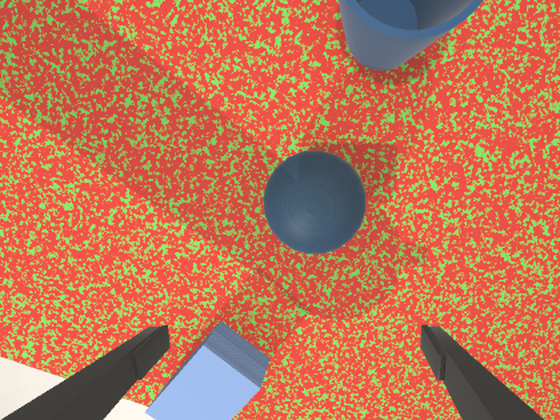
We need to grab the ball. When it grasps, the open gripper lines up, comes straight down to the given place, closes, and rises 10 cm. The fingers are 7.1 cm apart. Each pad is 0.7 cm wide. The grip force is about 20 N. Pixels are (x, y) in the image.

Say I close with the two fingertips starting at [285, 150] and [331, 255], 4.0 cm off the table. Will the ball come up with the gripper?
Yes.
